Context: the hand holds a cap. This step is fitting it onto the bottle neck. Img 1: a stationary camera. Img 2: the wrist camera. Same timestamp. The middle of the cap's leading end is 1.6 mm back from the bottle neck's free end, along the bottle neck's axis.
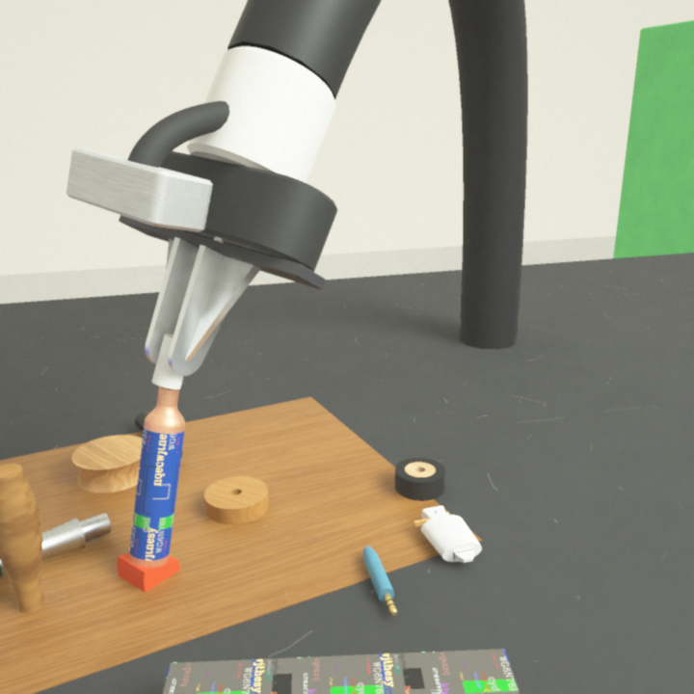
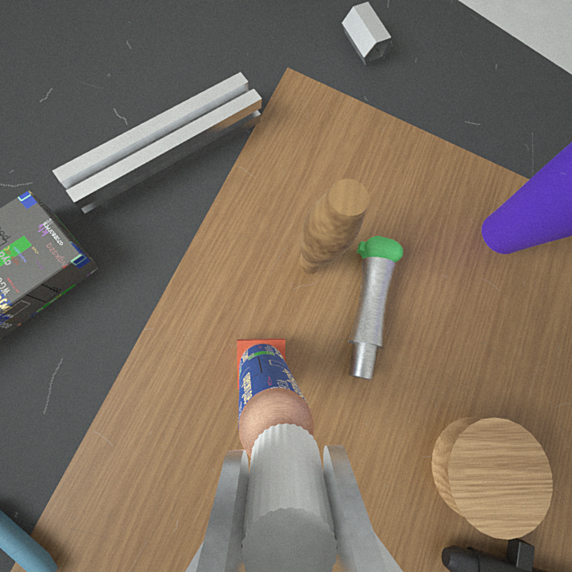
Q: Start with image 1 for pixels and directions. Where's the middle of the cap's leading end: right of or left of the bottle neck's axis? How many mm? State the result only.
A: left, 1.7 mm
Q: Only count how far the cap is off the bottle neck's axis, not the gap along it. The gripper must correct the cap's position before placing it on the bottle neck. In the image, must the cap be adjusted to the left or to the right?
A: To the right
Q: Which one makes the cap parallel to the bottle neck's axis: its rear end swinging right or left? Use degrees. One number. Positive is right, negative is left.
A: -8
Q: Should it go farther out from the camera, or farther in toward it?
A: Farther out from the camera, 1.7 mm.
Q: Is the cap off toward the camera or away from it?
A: toward
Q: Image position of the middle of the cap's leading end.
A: (166, 384)
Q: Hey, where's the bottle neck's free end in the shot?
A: (169, 387)
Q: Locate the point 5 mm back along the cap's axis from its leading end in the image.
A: (168, 375)
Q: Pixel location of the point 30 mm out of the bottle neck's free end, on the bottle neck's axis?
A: (175, 332)
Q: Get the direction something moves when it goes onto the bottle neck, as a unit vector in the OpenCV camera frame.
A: [-0.15, 0.98, 0.12]
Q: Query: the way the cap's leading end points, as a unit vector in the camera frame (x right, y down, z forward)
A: [-0.28, 0.95, 0.09]
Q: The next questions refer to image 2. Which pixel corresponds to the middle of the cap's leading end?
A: (285, 455)
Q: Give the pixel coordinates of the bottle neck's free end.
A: (285, 462)
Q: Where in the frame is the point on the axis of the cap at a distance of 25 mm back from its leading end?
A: (289, 546)
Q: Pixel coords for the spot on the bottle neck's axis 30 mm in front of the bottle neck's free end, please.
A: (309, 561)
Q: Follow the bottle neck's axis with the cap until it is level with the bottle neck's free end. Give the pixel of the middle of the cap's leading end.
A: (284, 451)
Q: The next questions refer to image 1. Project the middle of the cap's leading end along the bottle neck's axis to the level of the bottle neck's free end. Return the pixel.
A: (165, 387)
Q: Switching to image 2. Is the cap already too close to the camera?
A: Yes
